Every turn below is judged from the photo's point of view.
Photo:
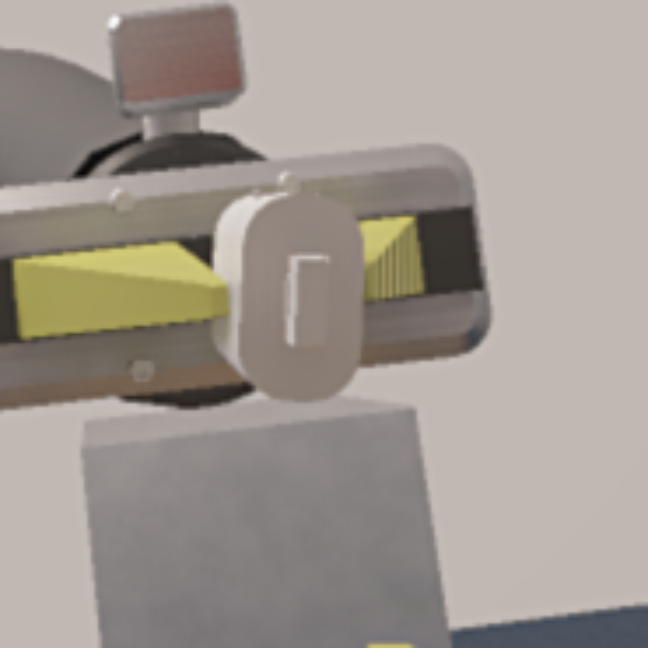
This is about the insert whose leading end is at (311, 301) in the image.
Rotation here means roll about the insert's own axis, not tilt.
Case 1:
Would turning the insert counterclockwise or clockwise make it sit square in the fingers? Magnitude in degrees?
counterclockwise, 9°
